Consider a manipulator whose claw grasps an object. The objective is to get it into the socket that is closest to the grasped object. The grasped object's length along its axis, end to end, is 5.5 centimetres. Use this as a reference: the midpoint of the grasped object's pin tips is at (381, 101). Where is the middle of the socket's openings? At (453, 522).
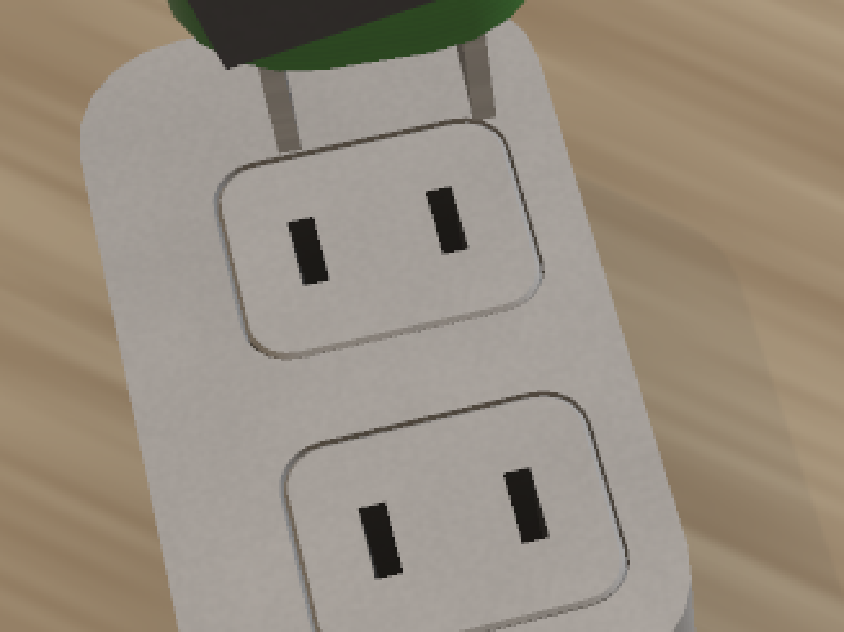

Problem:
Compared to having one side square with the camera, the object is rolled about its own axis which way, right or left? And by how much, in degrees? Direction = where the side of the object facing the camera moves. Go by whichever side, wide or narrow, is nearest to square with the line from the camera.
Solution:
right, 1.2 degrees
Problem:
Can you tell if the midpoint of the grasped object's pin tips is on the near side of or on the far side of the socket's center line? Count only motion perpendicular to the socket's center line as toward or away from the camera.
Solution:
near side
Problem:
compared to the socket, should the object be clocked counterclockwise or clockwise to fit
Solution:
counterclockwise
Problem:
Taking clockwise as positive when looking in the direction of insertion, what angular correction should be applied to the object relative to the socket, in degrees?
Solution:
-2.5°
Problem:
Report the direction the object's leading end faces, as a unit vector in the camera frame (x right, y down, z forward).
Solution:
[-0.06, 0.48, 0.88]
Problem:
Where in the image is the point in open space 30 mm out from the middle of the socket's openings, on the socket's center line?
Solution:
(409, 333)
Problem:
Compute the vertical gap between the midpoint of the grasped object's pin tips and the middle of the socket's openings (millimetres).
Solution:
59.1 mm
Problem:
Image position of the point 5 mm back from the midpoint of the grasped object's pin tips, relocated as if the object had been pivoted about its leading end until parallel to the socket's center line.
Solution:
(370, 53)
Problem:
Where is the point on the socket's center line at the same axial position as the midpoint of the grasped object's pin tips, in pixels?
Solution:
(352, 93)
